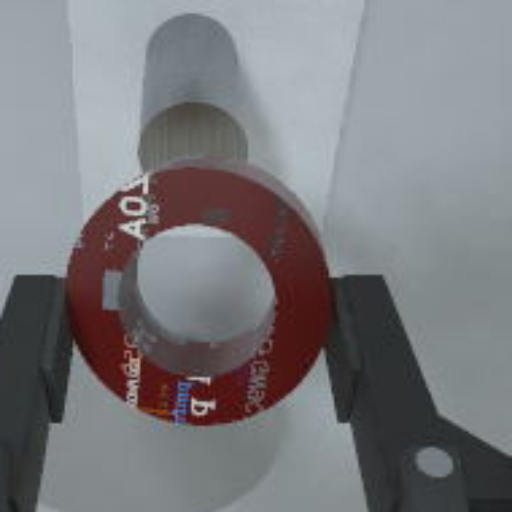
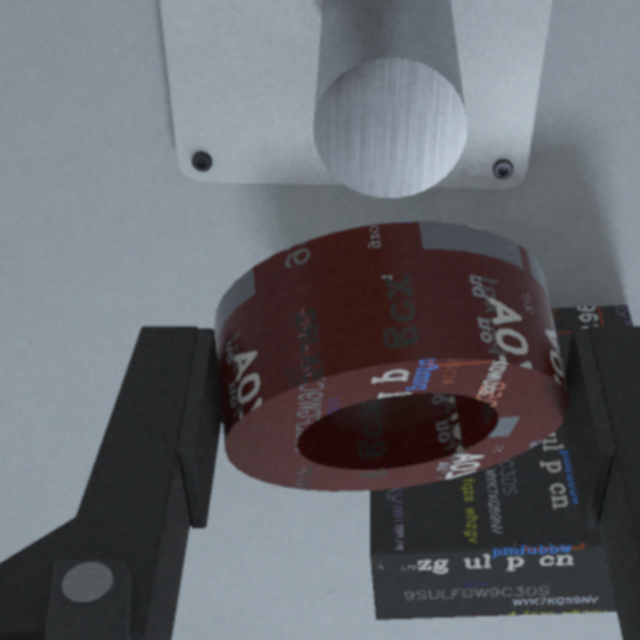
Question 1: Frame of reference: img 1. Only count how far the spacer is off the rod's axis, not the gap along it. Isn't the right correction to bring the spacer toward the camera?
No

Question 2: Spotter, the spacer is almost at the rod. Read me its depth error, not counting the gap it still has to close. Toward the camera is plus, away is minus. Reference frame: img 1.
+1.1 mm

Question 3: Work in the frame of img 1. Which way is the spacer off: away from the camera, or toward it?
toward

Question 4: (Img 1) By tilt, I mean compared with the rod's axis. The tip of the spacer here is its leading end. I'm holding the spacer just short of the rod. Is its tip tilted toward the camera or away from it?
Away from the camera.

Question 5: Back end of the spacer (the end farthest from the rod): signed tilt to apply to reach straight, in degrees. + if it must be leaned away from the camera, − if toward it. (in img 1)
24°

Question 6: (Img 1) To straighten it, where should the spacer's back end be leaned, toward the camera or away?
It should be leaned away from the camera.

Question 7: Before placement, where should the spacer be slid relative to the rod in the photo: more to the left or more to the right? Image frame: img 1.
It should be slid more to the left.

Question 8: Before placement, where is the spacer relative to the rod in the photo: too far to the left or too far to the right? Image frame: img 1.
It's too far to the right.

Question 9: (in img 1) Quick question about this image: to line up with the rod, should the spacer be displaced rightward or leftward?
It should be displaced leftward.

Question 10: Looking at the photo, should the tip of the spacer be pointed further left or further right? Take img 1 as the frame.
It should be pointed further left.
